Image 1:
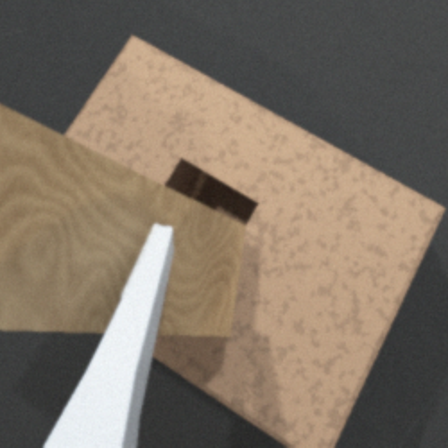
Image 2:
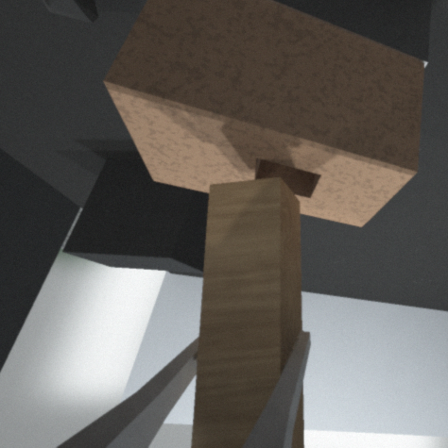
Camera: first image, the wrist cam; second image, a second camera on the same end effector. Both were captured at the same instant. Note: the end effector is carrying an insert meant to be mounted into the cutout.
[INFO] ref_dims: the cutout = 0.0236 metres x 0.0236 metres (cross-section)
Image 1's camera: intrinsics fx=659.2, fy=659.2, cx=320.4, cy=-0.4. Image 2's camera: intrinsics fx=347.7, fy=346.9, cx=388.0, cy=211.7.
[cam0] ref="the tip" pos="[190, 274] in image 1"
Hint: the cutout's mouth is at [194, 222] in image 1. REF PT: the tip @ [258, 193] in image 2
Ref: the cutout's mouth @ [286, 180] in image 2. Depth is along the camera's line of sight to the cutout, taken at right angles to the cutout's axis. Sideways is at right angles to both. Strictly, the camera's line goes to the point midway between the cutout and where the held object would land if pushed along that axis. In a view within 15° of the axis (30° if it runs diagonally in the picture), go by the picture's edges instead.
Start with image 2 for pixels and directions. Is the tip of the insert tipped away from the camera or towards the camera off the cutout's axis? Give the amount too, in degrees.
0°
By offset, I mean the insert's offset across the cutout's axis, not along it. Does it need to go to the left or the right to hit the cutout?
right
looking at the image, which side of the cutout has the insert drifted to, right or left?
left
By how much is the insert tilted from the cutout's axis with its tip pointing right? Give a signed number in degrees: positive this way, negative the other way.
-12
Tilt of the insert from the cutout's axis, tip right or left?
Left
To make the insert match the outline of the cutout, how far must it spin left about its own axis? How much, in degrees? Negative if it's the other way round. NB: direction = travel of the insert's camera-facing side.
-24
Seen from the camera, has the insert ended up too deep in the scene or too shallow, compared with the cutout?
Too shallow
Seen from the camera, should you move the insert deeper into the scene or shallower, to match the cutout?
Deeper
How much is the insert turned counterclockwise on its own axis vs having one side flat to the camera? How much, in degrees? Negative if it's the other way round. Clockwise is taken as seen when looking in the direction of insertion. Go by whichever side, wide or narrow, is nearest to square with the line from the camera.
22
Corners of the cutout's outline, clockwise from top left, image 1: [181, 157], [258, 203], [208, 292], [129, 242]
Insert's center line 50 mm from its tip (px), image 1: [71, 246]
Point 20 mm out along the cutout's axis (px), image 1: [175, 218]
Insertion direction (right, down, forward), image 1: [0.04, 0.36, 0.93]
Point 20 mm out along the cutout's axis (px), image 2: [275, 226]
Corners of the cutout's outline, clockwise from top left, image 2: [256, 157], [321, 174], [310, 198], [253, 184]
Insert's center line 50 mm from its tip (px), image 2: [255, 344]
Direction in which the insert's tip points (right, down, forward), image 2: [-0.10, -0.94, 0.32]
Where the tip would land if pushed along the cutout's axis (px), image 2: [266, 164]
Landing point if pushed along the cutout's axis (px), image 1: [202, 273]
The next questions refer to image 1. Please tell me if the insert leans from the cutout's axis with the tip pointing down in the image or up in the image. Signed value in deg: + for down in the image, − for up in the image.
6
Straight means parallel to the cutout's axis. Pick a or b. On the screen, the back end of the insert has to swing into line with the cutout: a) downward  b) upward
a
